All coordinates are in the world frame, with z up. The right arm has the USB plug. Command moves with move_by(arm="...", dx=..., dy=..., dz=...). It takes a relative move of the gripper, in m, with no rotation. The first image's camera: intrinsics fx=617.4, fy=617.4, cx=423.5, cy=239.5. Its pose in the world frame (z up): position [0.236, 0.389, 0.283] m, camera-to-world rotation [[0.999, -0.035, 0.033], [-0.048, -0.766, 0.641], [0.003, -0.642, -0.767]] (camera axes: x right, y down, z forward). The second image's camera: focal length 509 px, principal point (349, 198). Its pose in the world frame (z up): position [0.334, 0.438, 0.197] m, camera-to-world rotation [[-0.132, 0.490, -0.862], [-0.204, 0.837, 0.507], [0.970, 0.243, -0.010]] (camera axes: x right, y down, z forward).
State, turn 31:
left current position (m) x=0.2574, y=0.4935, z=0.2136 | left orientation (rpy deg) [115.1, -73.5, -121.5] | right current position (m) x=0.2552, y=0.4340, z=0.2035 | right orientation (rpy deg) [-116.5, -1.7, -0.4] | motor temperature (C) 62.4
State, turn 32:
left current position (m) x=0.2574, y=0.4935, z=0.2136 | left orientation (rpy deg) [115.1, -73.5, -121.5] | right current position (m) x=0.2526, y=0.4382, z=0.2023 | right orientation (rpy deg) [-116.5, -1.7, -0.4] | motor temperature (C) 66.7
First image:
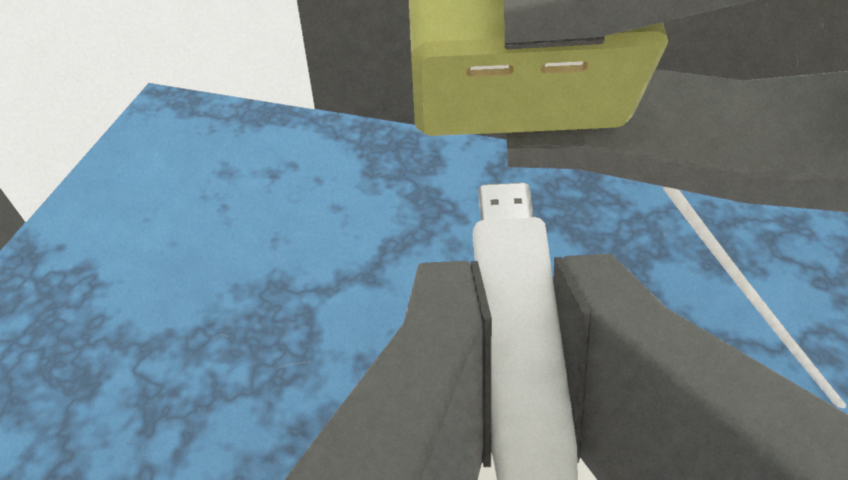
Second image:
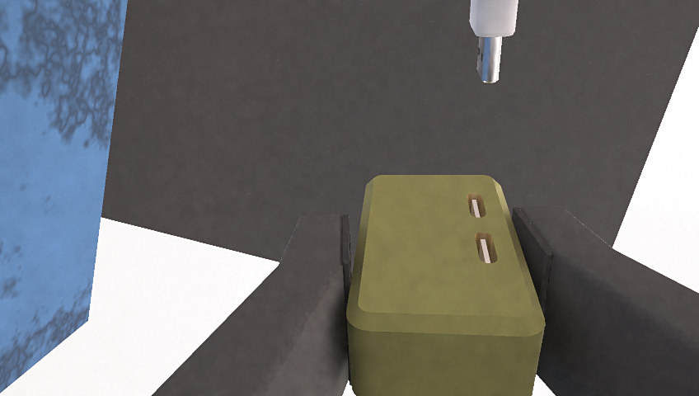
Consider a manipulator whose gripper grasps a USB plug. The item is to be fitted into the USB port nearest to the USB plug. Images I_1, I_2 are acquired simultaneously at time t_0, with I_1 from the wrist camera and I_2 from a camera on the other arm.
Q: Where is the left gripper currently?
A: x=0.2574, y=0.4935, z=0.2136
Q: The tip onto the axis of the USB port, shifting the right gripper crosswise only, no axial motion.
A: move_by(arm="right", dx=0.0000, dy=0.0000, dz=0.0000)
